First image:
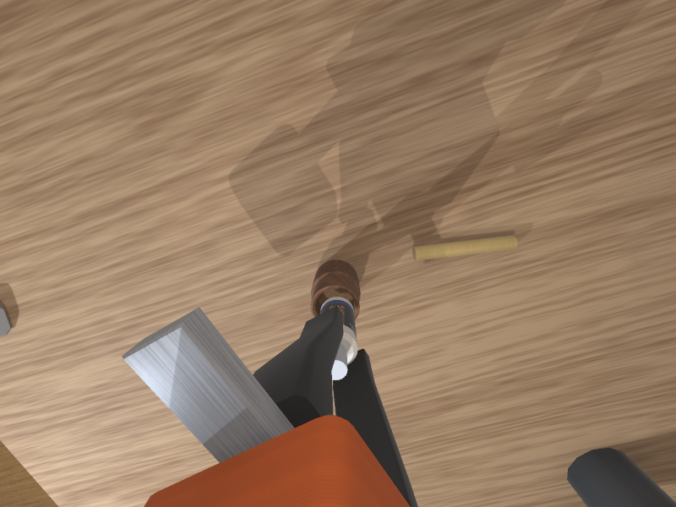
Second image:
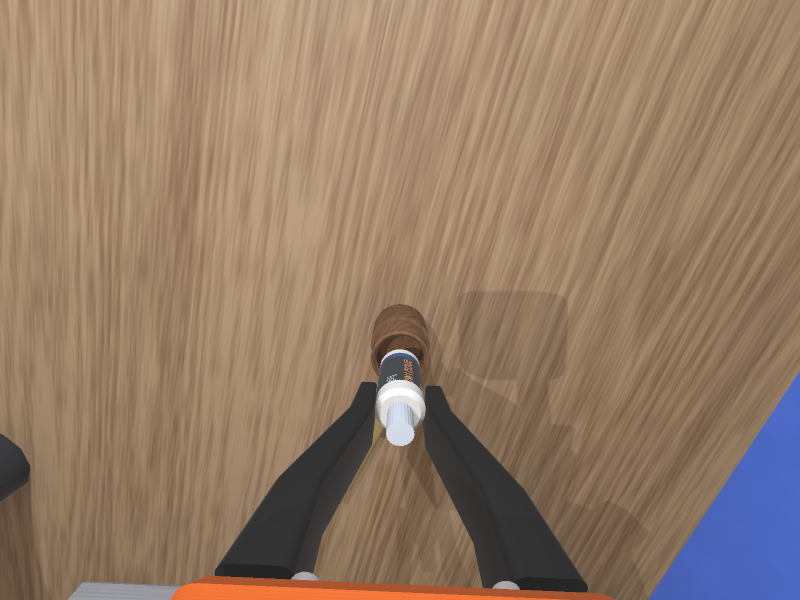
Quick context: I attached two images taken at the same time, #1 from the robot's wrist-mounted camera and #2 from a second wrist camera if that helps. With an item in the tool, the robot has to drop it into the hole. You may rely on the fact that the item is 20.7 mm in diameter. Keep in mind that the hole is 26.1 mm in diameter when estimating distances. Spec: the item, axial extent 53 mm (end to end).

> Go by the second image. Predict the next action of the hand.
It's lined up and straight, so guide it straight in.
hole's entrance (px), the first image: [335, 308]
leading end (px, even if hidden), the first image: [337, 310]
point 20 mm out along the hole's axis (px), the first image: [334, 324]
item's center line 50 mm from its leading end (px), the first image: [335, 365]
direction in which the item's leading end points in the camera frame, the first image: [0.01, -0.27, 0.96]
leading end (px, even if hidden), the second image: [399, 365]
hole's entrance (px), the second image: [400, 359]
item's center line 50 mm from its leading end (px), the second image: [400, 428]
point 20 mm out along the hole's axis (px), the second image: [400, 377]
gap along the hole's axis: 4.6 mm
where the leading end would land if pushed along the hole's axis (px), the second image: [399, 362]
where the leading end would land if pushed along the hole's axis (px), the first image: [337, 307]
